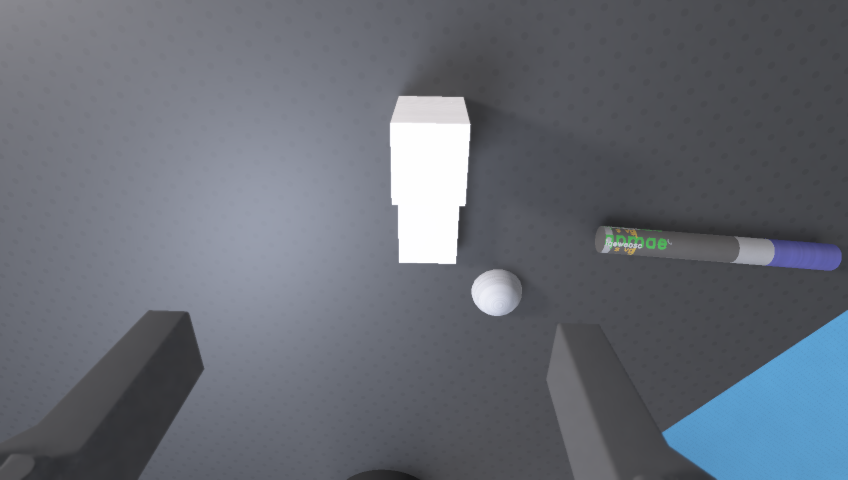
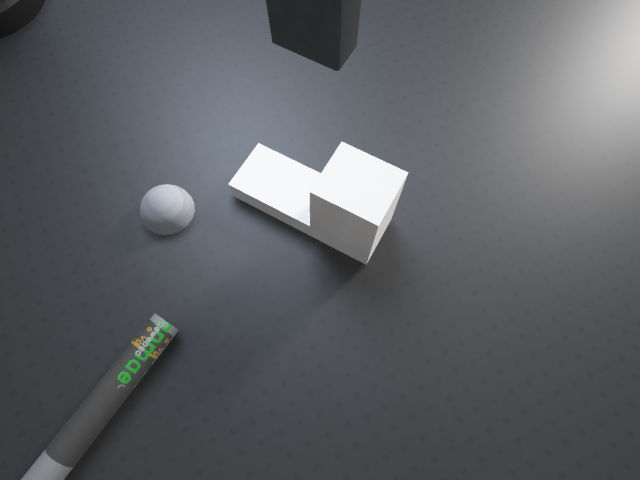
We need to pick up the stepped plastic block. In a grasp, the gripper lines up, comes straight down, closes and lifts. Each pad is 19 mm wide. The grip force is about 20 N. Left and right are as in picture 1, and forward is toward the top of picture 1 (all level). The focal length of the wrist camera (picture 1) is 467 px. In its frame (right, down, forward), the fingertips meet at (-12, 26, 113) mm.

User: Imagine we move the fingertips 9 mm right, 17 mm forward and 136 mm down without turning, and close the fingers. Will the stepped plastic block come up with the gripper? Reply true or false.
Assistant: true

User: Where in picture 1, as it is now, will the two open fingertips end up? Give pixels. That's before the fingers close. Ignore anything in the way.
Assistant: (333, 124) and (512, 129)

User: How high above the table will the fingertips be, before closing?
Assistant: 33 mm
